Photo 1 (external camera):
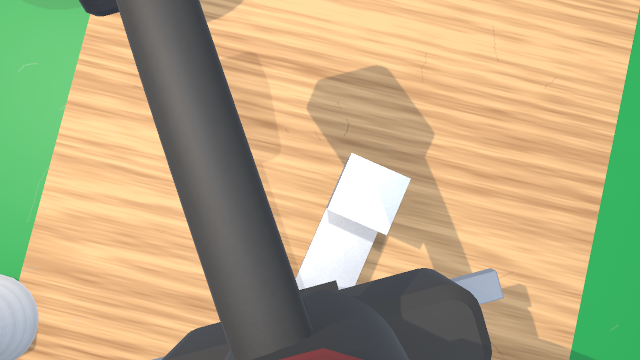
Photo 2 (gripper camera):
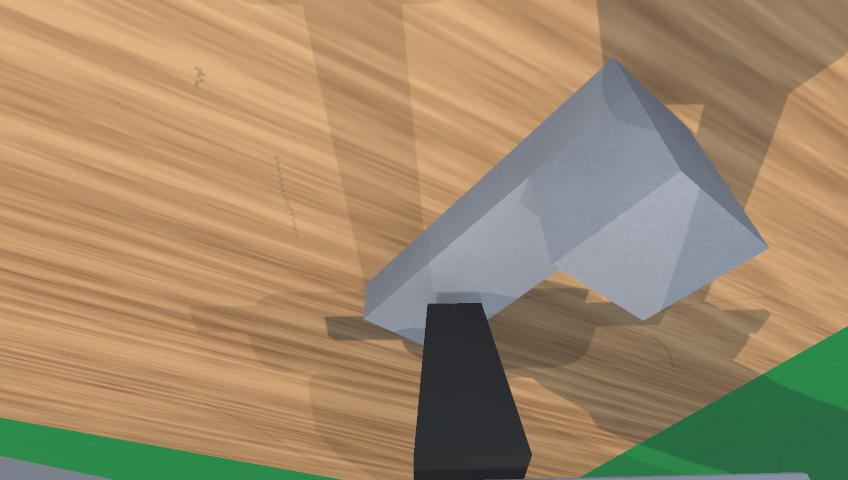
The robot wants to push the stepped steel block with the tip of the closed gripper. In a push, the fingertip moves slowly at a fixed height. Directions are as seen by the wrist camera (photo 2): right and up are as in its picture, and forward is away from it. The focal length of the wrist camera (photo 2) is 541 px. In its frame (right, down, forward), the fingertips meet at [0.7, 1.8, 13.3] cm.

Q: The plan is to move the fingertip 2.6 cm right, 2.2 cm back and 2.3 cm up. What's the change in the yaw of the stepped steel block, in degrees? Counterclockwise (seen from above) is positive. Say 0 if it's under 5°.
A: 0

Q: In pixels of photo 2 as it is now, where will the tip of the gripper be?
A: [588, 213]

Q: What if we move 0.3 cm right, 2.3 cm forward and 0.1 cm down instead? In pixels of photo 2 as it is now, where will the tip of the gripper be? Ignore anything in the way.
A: [460, 305]

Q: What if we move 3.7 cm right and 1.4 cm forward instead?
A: [588, 306]
